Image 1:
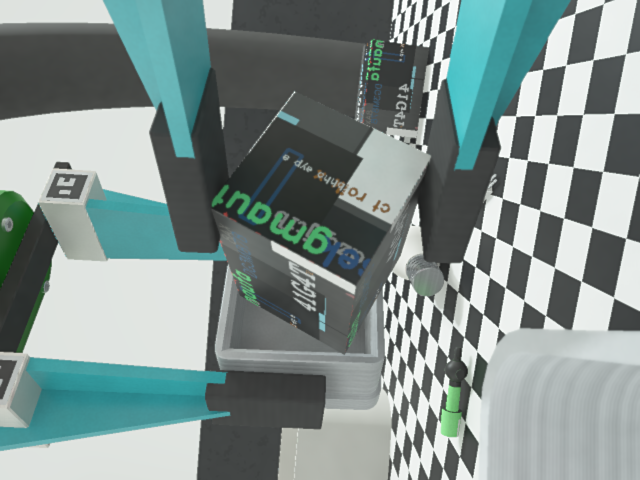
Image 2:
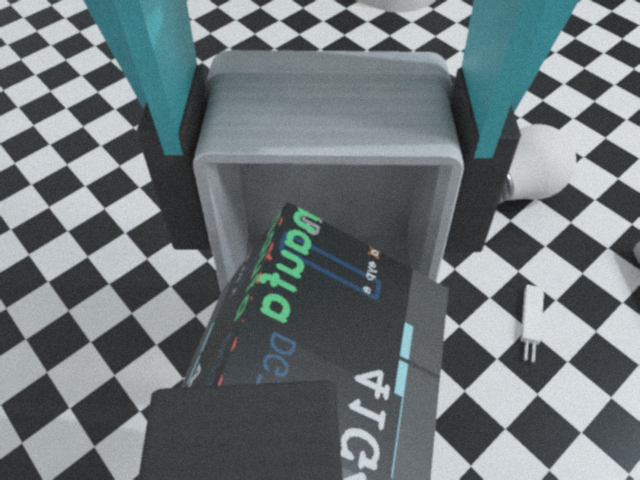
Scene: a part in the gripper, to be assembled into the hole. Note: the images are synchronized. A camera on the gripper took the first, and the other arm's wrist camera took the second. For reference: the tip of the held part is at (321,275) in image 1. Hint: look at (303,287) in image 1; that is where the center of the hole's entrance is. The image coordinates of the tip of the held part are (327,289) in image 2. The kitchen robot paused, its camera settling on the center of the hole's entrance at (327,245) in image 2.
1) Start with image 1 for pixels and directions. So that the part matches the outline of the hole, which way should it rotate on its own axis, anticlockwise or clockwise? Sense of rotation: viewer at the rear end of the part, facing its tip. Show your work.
Across its tip, its midline runs from (271,248) to (373,303)
Matched to the hole, that would run from (263,273) to (380,277)
So it's rolled about 28° clockwise
Answer: anticlockwise

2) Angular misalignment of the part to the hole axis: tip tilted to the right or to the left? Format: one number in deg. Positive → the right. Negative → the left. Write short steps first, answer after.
Tip at (321,275)
50 mm back along its center line: (322,202)
If it were straight, that would be at (326,169)
The difference has a component of 3.4 px to the left
At about 3.93 px/mm, that's 3.4 / 3.93 = 0.9 mm
Its rear end leans asin(0.9 / 50) = 1° that way, so its tip points to the right
Answer: 1

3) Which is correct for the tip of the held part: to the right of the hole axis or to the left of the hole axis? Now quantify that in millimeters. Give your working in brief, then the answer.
Tip at (321,275), hole at (303,287)
Gap along the axis ≈ 8.1 mm
Pushed straight in, it lands at (321,288)
Its miss has a component of 17.3 px to the right
Scale that way ≈ 2.95 px/mm
Offset = 17.3 / 2.95 = 5.9 mm
Answer: right, 5.9 mm

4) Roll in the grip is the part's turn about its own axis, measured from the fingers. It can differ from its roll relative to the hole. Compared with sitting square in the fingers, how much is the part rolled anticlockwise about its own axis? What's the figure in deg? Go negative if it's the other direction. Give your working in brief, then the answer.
Across its tip, its midline runs from (271,248) to (373,303)
Square in the fingers, that would run from (263,273) to (380,277)
So it's rolled about 28° clockwise
Answer: -28

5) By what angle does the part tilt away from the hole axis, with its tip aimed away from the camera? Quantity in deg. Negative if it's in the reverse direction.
12

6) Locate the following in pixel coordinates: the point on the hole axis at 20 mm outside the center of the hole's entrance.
(303,253)

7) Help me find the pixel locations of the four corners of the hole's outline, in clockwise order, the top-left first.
(245,232), (369,237), (371,351), (228,345)

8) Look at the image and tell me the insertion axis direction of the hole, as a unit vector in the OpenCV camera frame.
[-0.03, 0.61, 0.79]

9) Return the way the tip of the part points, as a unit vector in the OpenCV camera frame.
[-0.01, 0.43, 0.90]

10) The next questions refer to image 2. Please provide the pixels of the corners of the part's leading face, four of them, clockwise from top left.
(287,200), (448,287), (356,356), (221,290)

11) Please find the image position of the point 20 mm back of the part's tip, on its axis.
(306,366)

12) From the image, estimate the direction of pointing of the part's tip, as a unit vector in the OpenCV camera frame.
[0.21, -0.72, 0.67]

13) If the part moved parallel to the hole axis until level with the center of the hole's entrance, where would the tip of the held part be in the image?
(327,261)
